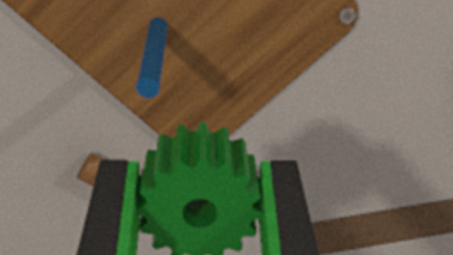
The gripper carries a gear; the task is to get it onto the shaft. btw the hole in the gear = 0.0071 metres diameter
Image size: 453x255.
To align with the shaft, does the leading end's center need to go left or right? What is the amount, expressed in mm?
13.9 mm left
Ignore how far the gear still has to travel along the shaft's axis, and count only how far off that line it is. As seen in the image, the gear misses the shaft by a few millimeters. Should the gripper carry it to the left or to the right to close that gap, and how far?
To the left, 13.9 mm
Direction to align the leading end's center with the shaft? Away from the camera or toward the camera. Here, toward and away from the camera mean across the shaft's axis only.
Toward
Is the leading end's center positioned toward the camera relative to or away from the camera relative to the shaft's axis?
Away
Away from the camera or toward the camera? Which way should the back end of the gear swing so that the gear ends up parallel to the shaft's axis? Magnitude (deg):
0°
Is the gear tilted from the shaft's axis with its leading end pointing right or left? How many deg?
0°
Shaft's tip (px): (147, 87)
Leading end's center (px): (200, 173)
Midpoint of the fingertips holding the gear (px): (200, 181)
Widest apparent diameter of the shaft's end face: 23 px
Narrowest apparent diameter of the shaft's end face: 21 px
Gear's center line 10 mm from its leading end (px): (200, 197)
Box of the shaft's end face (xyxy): [136, 77, 159, 98]
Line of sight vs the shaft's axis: 24°
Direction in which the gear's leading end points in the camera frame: [-0.10, -0.49, 0.86]
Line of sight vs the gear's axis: 31°
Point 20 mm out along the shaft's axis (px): (141, 122)
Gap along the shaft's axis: 32.8 mm
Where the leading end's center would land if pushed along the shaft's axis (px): (200, 109)
